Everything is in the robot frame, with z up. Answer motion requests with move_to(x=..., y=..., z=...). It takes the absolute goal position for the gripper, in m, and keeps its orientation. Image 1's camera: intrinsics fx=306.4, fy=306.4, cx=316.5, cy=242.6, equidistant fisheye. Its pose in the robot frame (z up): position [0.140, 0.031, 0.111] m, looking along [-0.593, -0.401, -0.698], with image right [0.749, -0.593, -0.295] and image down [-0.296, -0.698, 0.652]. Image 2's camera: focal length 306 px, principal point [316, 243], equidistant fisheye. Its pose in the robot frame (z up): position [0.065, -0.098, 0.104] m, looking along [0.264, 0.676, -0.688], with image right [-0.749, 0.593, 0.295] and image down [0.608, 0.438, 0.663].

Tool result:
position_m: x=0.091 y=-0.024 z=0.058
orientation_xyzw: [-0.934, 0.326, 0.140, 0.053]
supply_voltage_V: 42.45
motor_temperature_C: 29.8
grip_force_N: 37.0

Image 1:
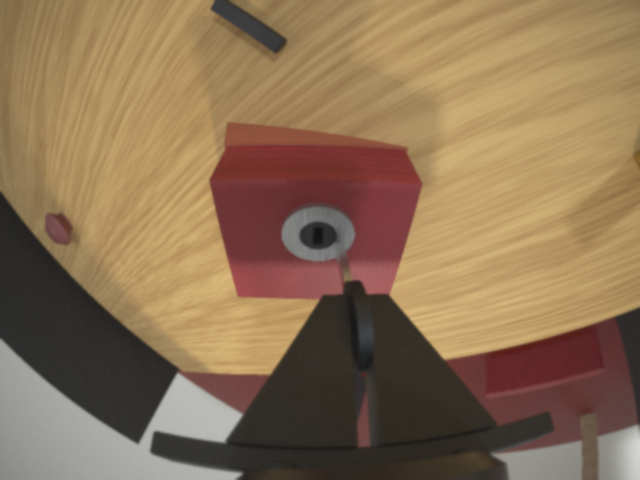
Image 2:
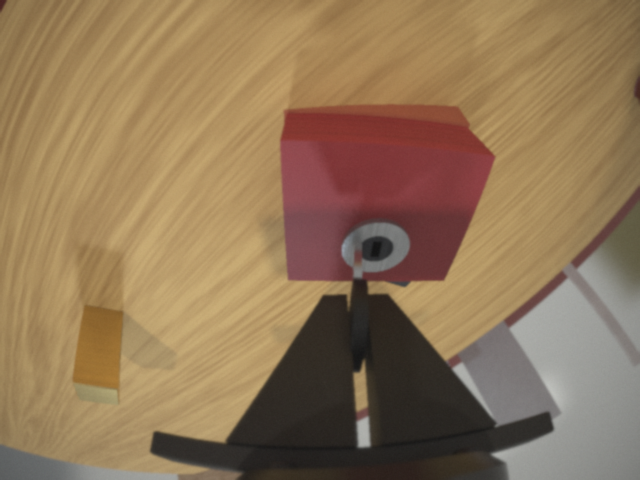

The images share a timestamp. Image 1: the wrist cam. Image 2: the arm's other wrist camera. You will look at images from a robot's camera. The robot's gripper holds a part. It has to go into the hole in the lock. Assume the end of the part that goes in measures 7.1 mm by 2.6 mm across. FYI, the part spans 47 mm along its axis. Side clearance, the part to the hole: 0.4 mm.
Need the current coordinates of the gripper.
x=0.091 y=-0.024 z=0.058
